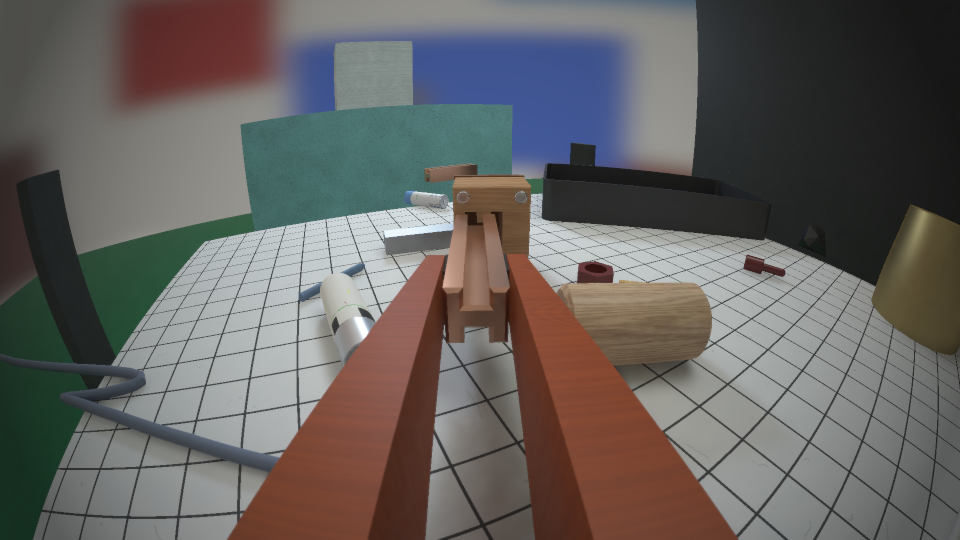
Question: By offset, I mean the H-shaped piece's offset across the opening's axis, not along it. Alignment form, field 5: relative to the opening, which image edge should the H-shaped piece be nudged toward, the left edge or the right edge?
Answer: Right edge
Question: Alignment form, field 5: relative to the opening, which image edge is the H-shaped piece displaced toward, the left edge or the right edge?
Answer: Left edge
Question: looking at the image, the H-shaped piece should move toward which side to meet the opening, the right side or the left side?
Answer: the right side
